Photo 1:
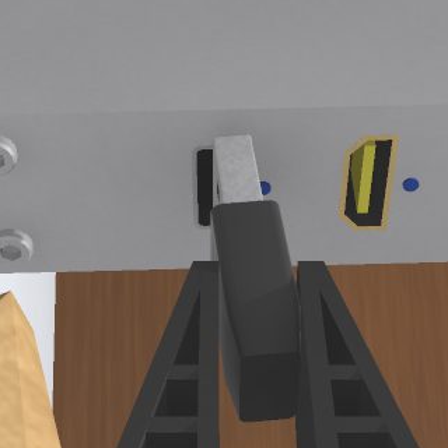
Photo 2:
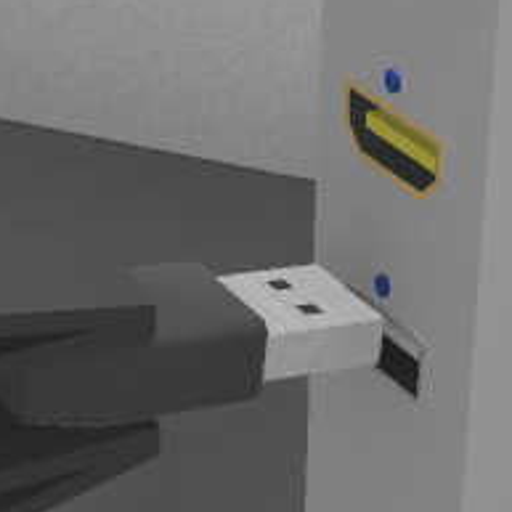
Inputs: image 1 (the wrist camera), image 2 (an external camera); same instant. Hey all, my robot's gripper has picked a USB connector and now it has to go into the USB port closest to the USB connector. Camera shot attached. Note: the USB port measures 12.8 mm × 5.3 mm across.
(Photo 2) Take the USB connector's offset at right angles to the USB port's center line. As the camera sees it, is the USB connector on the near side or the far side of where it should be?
the far side
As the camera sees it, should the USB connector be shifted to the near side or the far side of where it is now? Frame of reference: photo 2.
the near side
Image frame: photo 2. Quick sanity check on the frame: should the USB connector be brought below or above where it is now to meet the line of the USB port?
Below
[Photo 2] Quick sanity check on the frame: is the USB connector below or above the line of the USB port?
Above
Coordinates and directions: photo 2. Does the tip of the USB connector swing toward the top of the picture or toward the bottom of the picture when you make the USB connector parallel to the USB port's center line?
up
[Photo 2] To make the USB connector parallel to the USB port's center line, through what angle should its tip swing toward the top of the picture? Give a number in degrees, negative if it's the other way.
4
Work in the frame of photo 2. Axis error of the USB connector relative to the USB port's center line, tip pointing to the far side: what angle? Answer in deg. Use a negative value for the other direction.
3
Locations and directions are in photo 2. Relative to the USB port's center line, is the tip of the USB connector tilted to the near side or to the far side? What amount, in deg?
3° to the far side
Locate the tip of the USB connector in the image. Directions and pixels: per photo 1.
[231, 172]
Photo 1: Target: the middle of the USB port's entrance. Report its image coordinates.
[218, 188]
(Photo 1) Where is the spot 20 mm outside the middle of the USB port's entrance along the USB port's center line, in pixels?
[224, 308]
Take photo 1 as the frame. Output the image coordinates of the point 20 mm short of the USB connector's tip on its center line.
[252, 294]
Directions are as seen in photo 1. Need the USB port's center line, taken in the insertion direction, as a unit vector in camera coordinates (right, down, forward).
[-0.03, -0.77, 0.64]
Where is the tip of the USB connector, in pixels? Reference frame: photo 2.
[348, 312]
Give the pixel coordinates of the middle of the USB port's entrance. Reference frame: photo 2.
[381, 342]
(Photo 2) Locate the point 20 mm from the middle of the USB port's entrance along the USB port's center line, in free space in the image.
[175, 389]
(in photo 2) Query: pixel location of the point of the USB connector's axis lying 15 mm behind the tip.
[196, 334]
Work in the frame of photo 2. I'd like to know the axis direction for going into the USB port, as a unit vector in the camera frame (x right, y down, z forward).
[0.88, -0.24, 0.40]
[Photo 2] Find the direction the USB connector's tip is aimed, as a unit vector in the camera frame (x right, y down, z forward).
[0.87, -0.18, 0.45]
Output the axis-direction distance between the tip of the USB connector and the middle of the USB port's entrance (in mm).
1
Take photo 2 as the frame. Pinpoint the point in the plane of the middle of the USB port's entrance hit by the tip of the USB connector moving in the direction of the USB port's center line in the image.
[361, 310]
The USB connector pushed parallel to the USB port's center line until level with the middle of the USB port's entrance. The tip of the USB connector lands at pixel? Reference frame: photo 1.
[230, 165]
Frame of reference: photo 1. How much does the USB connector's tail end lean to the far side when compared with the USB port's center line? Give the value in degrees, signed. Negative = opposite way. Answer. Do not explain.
1
